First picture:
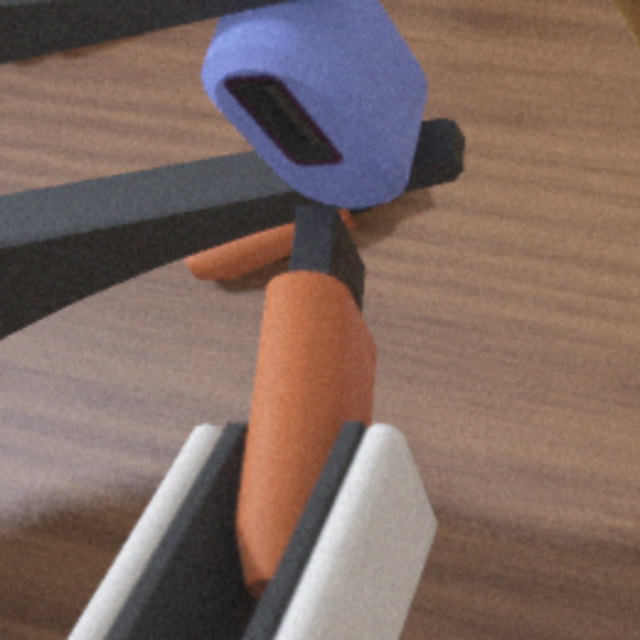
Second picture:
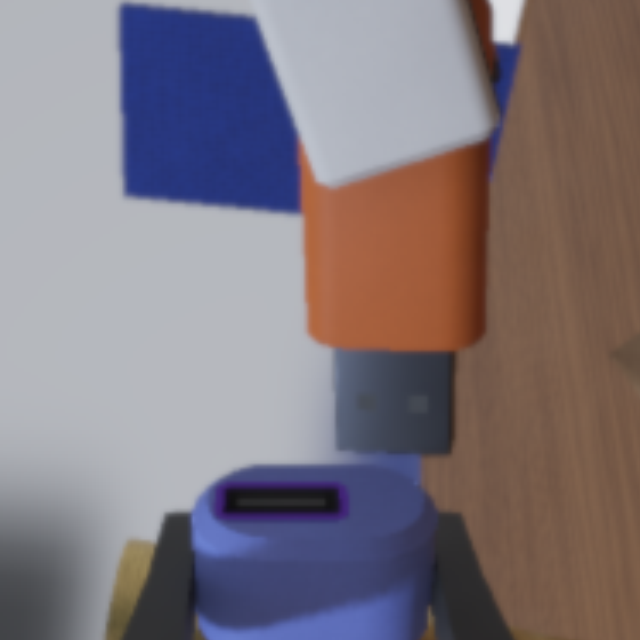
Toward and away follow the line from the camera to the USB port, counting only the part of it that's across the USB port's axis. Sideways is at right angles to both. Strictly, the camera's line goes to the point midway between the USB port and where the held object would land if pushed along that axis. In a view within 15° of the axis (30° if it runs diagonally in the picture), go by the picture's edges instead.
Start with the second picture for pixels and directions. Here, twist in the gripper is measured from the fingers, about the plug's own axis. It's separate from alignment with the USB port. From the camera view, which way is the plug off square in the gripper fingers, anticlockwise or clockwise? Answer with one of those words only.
clockwise

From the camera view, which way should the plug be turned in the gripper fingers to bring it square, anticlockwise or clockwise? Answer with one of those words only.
anticlockwise

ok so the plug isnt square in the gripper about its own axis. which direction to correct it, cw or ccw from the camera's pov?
ccw

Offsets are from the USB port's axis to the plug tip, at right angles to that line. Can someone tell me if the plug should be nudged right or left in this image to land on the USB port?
It should be nudged left.

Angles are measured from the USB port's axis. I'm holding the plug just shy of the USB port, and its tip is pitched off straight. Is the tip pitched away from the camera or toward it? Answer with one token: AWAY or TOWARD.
TOWARD

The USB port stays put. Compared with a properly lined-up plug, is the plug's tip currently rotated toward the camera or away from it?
The tip is rotated 10° toward the camera.

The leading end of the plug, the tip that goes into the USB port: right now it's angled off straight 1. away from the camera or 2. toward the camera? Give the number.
2

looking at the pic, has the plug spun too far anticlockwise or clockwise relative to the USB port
clockwise

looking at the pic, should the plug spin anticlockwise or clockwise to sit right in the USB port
anticlockwise

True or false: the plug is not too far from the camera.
False

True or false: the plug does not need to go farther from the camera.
True

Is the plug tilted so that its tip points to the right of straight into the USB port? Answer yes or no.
yes

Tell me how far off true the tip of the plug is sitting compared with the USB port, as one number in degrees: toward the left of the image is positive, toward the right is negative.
-3°
